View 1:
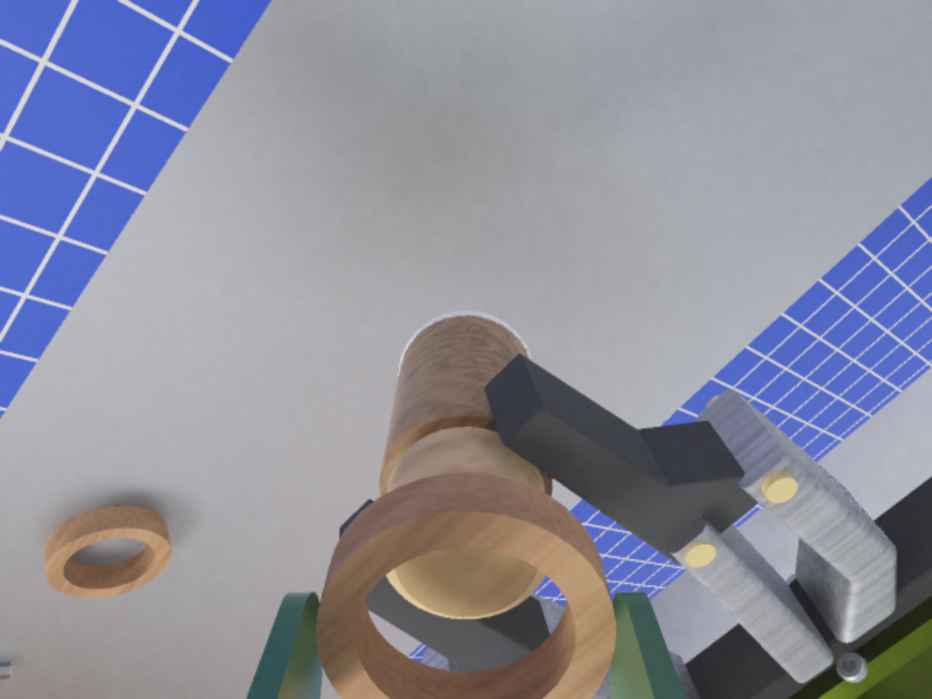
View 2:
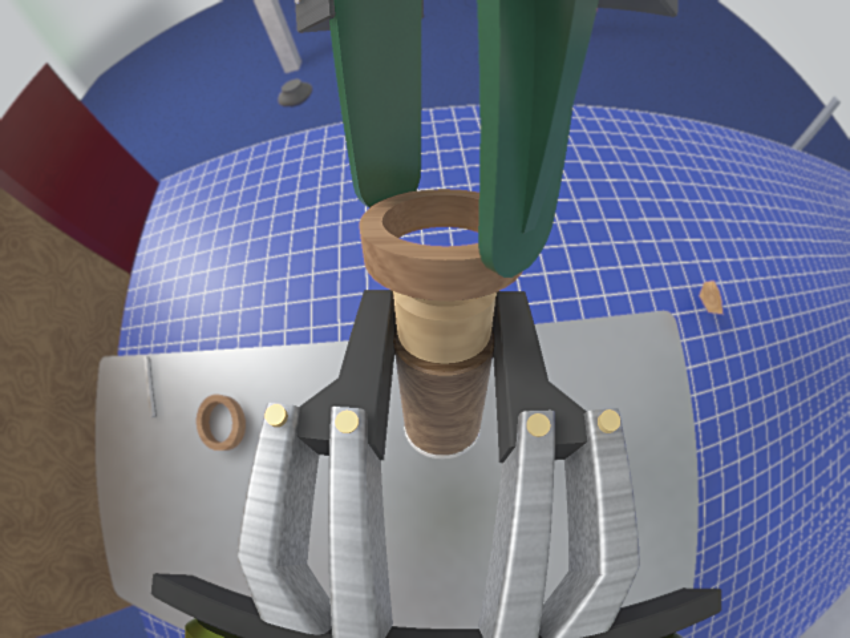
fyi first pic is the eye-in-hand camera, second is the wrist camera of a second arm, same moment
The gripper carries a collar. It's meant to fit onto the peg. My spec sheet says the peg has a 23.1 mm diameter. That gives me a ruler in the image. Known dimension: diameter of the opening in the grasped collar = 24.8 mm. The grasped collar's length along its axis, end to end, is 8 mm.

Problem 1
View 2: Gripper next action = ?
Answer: It's lined up and straight, so slide it straight on.
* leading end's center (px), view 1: [466, 592]
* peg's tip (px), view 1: [466, 557]
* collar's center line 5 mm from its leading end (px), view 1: [466, 620]
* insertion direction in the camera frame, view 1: [0.00, -0.37, 0.93]
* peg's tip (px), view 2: [444, 279]
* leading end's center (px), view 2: [444, 252]
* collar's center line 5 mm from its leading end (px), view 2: [445, 231]
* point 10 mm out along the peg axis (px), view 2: [445, 239]
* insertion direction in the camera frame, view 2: [0.03, 0.76, 0.65]
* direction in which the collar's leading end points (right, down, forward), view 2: [0.03, 0.76, 0.65]
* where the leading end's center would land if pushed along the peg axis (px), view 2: [444, 279]
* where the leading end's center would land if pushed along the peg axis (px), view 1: [466, 557]
